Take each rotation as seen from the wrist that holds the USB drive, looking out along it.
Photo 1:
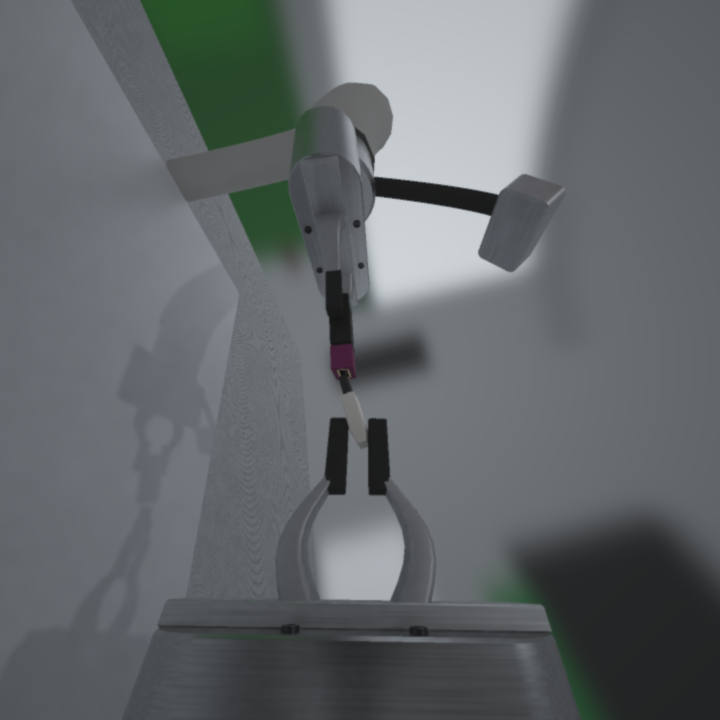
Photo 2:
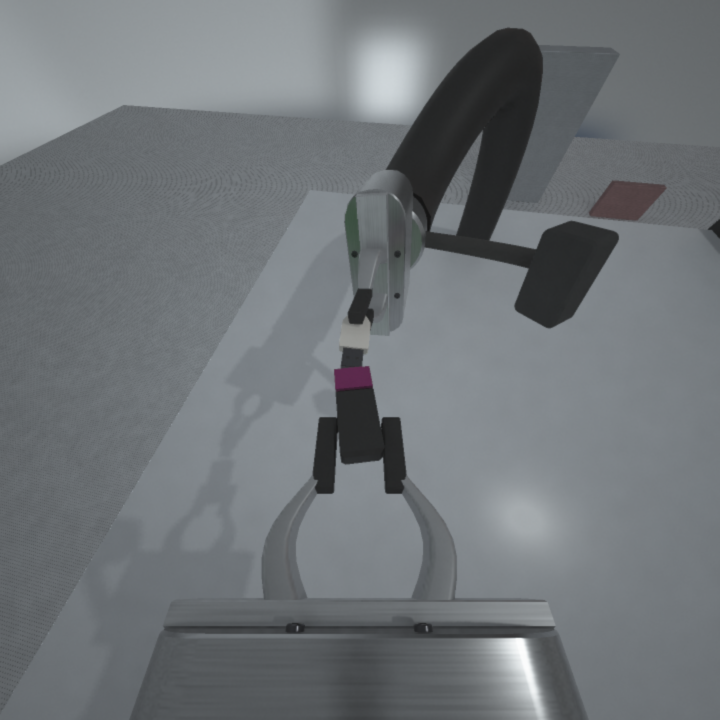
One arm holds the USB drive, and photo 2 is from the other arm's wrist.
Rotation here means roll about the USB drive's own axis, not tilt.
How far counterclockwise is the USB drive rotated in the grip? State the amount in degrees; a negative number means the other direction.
11

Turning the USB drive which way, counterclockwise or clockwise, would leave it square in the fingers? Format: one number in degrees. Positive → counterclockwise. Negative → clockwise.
-11
